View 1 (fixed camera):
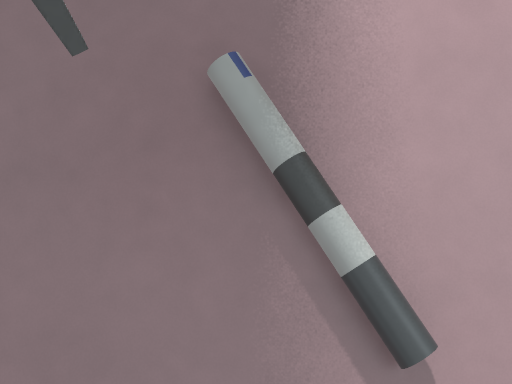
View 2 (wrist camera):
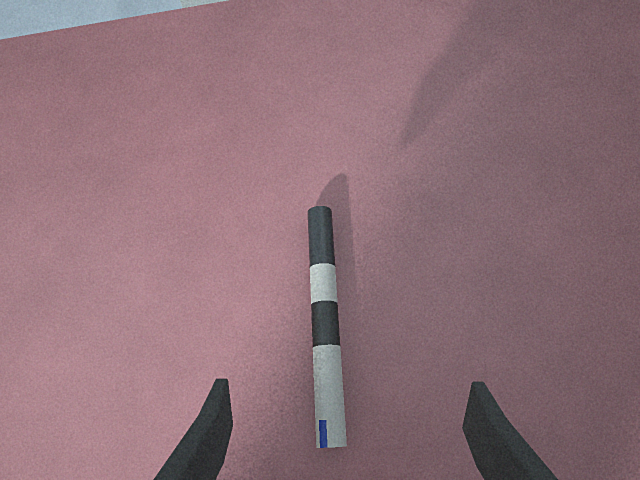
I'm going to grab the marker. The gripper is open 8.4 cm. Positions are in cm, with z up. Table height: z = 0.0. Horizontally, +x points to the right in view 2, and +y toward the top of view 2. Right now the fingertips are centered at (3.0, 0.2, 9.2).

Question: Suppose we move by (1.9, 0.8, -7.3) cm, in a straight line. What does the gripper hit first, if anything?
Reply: Nothing
